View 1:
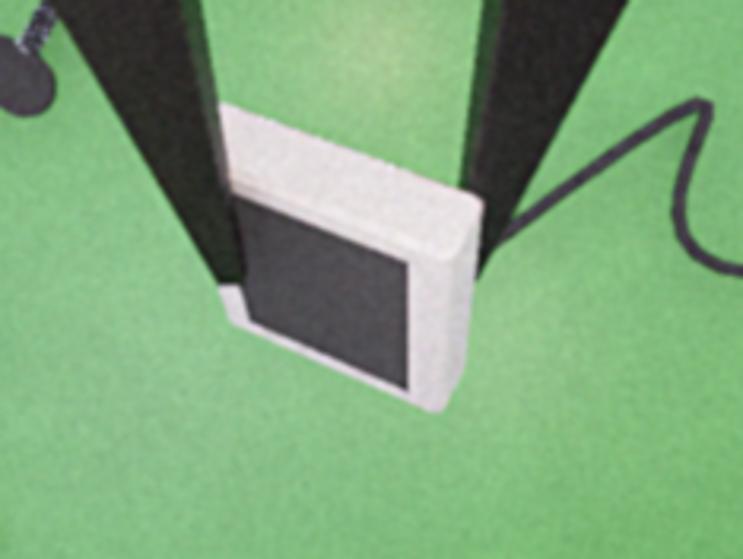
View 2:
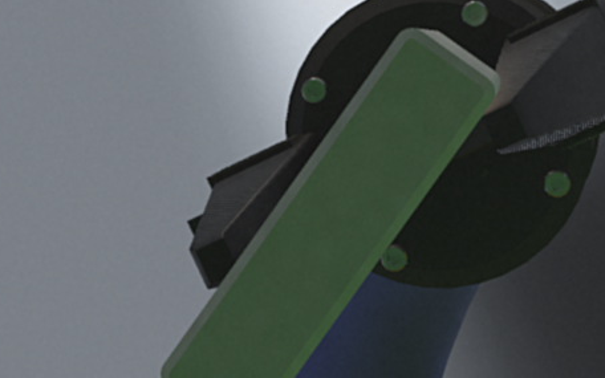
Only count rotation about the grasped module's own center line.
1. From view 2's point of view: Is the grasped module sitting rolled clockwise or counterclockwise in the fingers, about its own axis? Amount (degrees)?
Counterclockwise, 29 degrees
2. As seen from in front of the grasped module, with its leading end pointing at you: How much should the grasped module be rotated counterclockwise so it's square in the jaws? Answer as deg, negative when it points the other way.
-29
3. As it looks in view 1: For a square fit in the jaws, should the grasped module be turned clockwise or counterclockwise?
Counterclockwise
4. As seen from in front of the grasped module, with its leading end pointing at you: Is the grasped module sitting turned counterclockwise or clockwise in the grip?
Counterclockwise
